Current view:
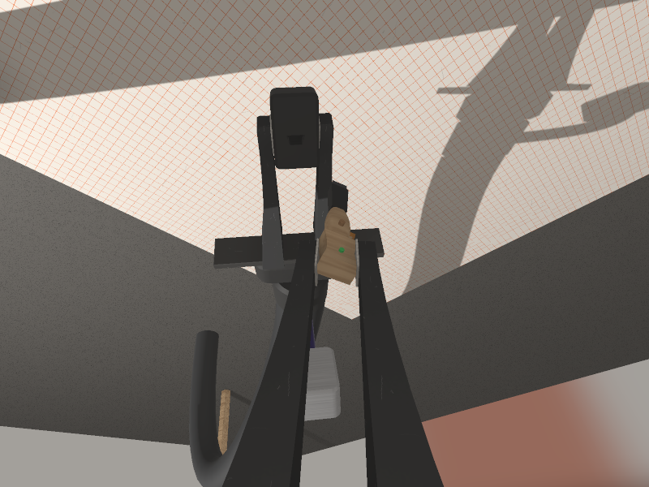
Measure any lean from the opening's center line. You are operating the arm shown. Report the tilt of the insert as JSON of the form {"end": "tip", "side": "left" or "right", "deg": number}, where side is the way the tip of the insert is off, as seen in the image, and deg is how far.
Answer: {"end": "tip", "side": "right", "deg": 9}
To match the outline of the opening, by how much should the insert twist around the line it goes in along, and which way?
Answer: Anticlockwise, 24°.
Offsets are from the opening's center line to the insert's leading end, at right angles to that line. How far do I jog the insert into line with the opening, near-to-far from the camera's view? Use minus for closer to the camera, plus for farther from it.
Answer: -27.9 mm
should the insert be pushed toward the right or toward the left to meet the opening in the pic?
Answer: toward the left
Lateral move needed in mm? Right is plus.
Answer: -13.8 mm
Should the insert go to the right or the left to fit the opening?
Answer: It should go to the left.
